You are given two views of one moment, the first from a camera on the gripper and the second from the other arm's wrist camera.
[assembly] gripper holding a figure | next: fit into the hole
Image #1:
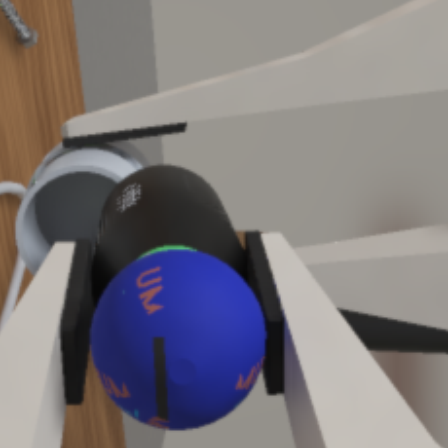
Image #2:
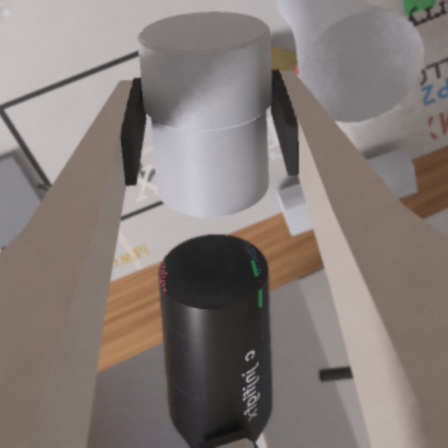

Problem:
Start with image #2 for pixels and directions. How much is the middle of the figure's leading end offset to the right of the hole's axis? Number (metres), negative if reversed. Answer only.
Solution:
-0.0012

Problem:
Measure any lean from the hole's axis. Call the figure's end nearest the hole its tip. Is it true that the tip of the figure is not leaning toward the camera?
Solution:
Yes

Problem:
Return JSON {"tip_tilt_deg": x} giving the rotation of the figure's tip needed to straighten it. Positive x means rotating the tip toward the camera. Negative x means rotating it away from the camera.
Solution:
{"tip_tilt_deg": 2}

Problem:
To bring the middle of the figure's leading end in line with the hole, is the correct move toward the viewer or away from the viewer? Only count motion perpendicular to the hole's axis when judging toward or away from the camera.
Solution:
Away
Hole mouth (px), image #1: (82, 231)
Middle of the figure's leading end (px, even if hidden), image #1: (163, 227)
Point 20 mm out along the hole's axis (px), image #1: (73, 257)
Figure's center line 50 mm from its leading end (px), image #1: (173, 306)
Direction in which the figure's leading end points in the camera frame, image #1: [-0.05, -0.09, 1.00]
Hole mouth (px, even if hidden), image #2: (213, 182)
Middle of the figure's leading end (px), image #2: (213, 266)
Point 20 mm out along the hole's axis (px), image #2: (217, 250)
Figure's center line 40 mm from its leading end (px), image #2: (221, 409)
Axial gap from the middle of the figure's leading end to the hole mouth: 0.0109 m
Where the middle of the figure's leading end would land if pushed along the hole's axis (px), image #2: (210, 225)
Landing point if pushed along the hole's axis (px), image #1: (162, 214)
